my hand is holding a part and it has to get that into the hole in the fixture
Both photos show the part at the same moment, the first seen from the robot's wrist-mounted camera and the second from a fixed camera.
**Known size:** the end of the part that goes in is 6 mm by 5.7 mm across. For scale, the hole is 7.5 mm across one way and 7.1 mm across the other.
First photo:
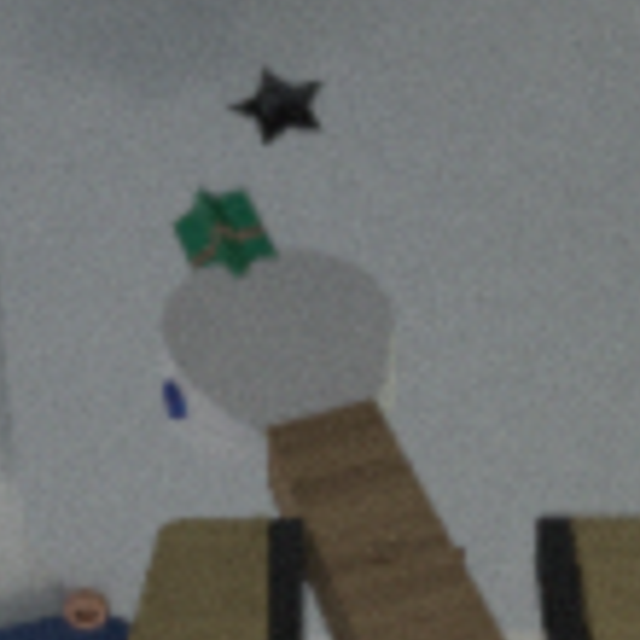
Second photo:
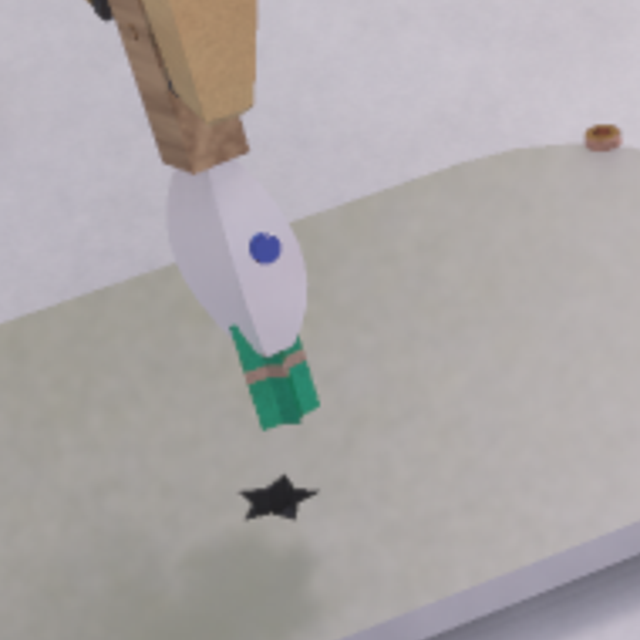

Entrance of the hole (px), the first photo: (280, 107)

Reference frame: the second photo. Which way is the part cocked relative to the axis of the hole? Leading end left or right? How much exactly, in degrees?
8° right

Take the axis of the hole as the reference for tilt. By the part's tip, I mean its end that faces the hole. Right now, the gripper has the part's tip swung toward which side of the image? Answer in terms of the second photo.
Right
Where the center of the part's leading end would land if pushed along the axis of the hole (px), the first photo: (210, 112)
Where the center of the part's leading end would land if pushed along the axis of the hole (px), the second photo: (305, 526)

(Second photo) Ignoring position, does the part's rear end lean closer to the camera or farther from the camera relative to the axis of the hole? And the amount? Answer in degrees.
14° farther

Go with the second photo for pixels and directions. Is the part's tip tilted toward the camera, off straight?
Yes.
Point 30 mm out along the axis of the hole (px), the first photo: (296, 385)

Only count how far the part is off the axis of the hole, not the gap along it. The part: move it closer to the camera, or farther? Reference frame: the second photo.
Farther
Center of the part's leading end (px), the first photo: (211, 213)
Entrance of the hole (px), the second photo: (276, 499)
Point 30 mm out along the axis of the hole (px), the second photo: (230, 221)
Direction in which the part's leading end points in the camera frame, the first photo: [-0.31, -0.46, 0.83]
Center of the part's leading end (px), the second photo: (287, 417)

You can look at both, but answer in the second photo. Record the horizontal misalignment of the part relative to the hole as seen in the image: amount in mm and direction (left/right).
2 mm right

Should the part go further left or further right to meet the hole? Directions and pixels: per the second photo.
left

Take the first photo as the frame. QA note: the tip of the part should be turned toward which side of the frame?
Right

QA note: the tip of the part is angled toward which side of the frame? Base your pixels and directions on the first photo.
Left
